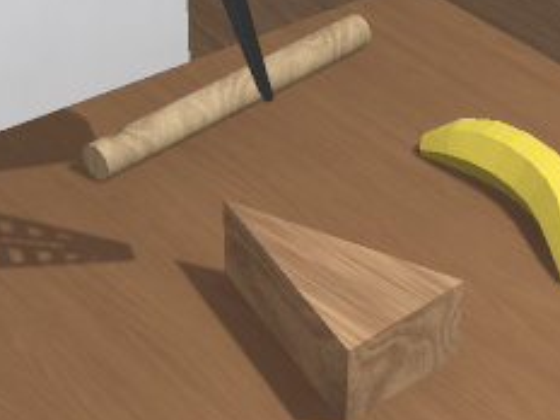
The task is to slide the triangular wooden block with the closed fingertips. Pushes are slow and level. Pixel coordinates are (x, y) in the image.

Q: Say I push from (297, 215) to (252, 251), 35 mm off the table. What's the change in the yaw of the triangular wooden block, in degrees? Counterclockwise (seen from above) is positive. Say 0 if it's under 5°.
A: 23

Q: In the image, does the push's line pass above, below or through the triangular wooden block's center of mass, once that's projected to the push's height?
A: Above it

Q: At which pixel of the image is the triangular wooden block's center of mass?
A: (341, 311)
